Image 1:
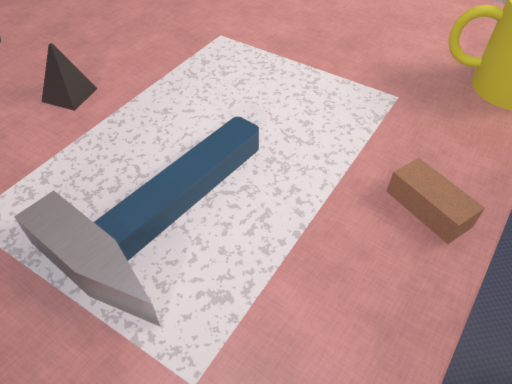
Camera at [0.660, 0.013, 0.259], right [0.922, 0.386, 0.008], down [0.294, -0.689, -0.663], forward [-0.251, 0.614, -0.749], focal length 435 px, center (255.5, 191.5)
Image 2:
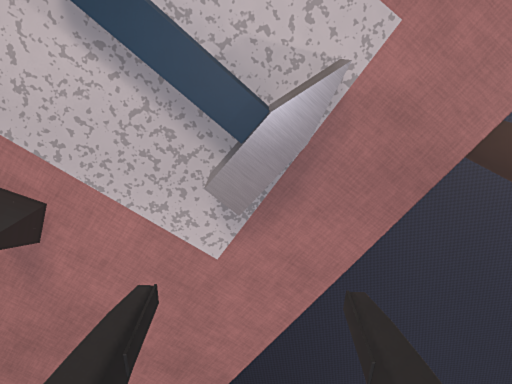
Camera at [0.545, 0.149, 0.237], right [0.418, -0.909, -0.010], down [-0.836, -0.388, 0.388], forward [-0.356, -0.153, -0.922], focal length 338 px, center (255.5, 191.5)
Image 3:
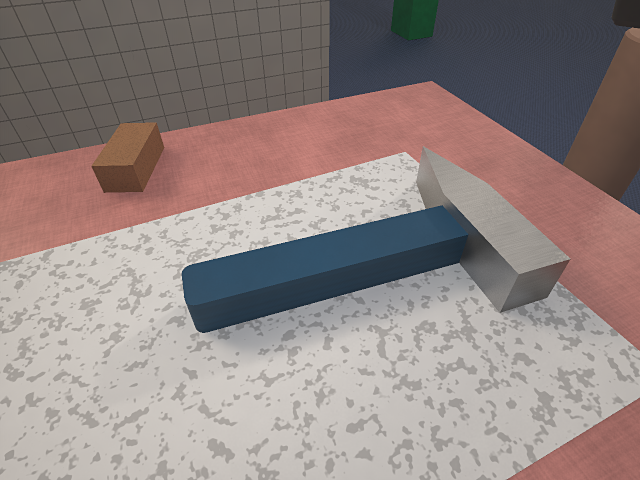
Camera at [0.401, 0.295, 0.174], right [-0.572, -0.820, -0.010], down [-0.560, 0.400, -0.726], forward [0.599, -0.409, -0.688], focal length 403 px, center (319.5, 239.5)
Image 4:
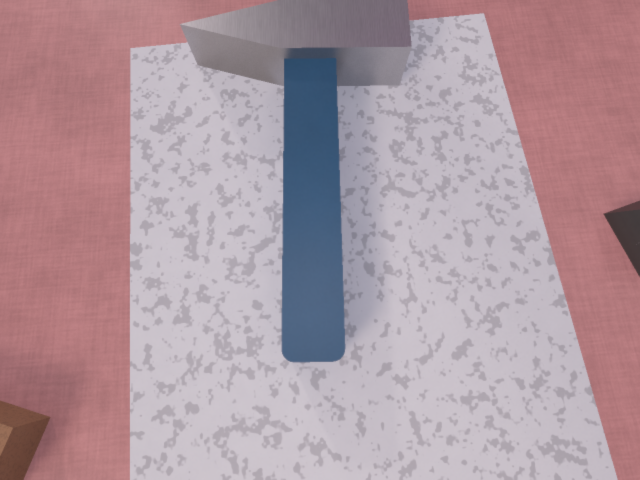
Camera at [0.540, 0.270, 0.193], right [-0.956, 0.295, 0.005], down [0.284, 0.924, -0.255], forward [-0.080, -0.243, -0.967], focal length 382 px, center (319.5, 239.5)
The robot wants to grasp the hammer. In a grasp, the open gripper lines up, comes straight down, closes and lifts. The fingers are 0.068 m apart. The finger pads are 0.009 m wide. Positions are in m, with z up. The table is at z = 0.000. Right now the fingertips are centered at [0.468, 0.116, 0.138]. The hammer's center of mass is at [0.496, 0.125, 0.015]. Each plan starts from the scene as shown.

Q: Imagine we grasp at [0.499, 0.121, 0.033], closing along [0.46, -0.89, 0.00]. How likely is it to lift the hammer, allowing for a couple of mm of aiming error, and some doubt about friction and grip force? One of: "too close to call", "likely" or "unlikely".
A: unlikely

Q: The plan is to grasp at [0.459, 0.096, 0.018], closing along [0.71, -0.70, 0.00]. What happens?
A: A finger catches its edge, and pushes it aside.

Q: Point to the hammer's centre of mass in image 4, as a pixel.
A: [317, 56]

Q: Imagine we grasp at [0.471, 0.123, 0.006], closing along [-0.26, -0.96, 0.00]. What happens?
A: It's held firmly, and lifts cleanly.
